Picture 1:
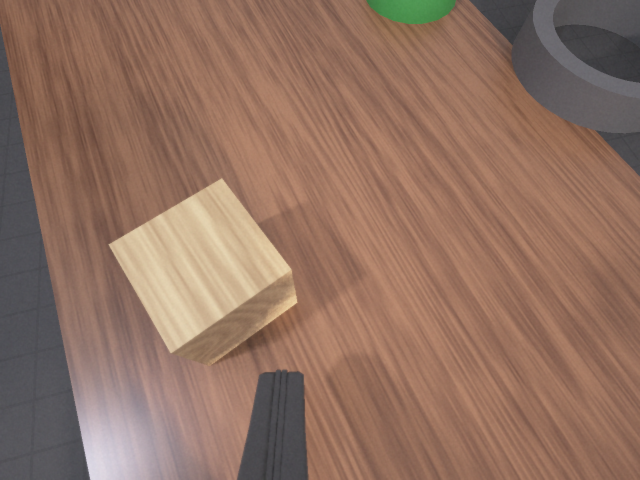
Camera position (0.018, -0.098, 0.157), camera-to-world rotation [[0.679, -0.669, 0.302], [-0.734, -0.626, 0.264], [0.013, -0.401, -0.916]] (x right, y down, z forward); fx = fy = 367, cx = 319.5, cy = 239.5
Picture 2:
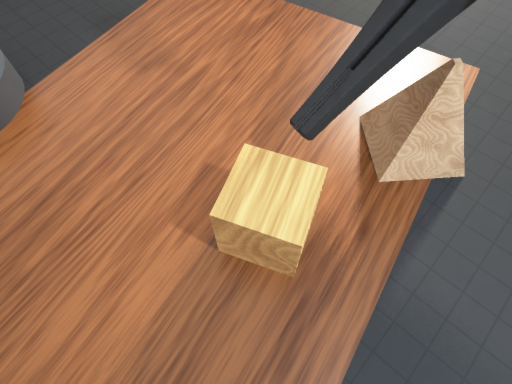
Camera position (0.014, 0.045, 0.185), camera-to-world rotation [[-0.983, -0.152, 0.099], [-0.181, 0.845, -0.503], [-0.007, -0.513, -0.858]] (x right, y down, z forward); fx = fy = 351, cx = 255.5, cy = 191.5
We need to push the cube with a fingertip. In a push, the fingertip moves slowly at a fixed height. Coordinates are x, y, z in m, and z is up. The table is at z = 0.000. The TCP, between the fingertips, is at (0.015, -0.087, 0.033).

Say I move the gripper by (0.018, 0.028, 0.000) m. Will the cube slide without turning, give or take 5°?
No.
